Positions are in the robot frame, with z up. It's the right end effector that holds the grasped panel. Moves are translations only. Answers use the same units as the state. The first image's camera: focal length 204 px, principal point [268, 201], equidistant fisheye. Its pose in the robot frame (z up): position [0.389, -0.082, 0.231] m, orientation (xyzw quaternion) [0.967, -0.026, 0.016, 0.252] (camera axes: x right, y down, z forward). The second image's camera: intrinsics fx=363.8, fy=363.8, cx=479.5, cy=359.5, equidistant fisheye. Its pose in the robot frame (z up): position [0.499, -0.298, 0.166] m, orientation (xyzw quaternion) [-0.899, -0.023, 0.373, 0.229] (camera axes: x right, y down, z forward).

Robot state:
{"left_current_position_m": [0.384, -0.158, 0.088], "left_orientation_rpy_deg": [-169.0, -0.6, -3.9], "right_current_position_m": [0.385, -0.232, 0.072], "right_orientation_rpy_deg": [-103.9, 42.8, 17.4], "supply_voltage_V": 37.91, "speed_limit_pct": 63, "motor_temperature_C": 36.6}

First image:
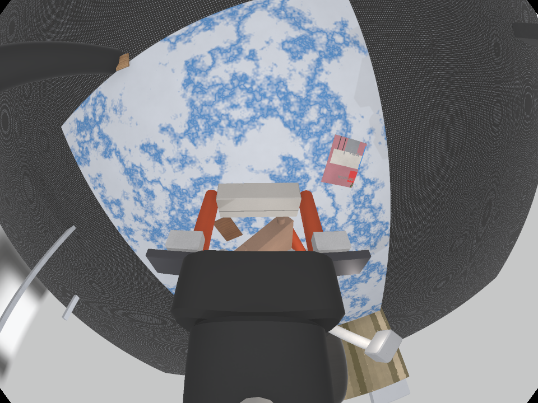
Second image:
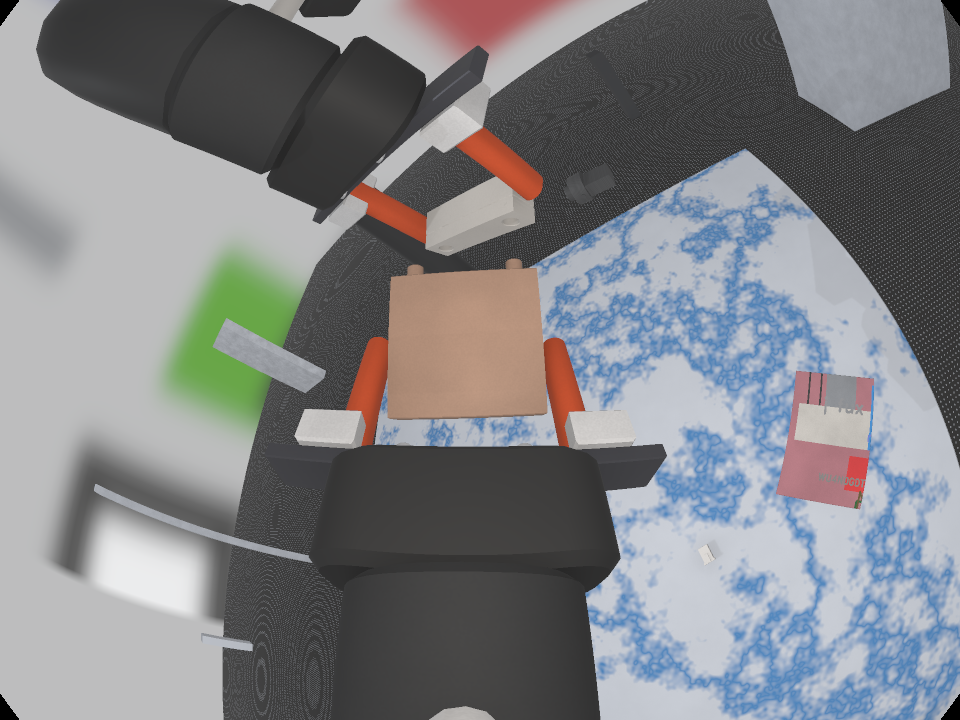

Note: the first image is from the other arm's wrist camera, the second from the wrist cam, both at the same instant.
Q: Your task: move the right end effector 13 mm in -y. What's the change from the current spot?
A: [0.000, -0.013, 0.000]

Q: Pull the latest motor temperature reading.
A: 36.6 C
